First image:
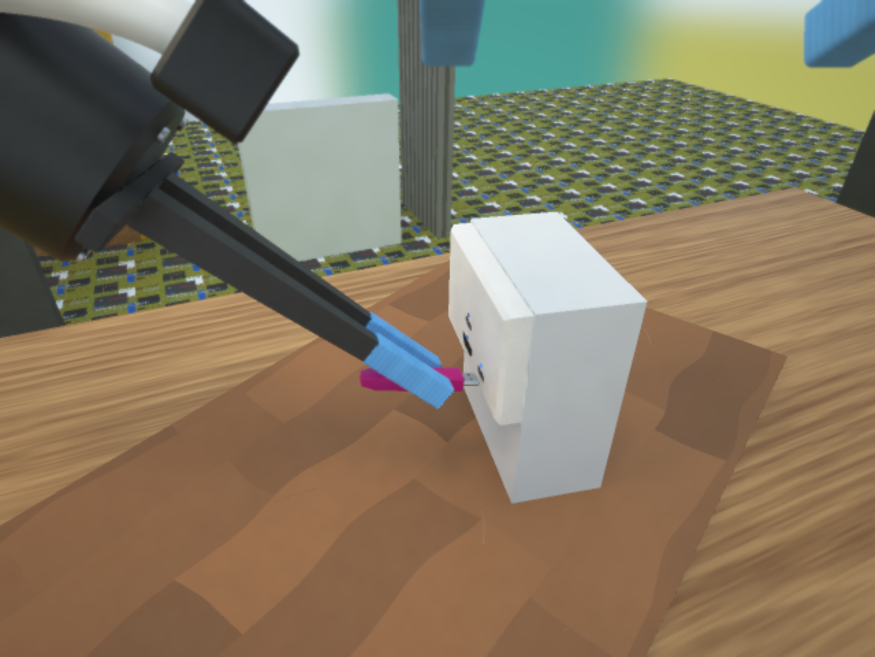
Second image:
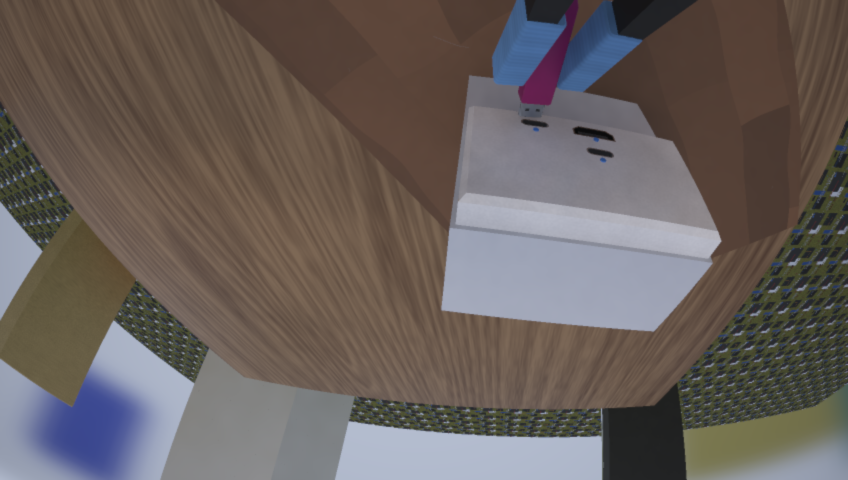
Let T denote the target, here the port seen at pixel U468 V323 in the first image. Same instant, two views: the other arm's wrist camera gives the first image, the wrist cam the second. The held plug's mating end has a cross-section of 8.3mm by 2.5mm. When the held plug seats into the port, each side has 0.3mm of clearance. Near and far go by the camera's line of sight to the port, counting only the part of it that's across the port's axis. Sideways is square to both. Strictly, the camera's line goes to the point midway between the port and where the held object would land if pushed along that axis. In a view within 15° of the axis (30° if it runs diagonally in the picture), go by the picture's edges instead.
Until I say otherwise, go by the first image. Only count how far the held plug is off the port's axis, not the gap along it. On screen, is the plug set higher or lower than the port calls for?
lower
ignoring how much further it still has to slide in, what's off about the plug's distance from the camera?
it's too close
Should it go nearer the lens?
No
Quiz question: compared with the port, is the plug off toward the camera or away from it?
Toward it
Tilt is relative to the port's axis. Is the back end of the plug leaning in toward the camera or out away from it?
toward
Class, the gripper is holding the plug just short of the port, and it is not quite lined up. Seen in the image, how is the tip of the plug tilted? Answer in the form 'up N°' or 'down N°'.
down 8°
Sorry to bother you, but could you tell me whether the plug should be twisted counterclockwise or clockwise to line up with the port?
Clockwise
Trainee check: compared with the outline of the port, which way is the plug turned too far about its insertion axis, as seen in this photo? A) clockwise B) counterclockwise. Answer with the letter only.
B
